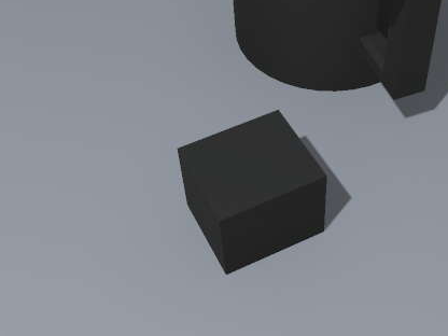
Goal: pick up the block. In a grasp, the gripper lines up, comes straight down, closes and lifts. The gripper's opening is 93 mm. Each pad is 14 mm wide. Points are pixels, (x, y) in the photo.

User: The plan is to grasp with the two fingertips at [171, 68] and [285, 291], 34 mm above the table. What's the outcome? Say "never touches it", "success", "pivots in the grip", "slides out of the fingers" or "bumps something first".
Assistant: never touches it
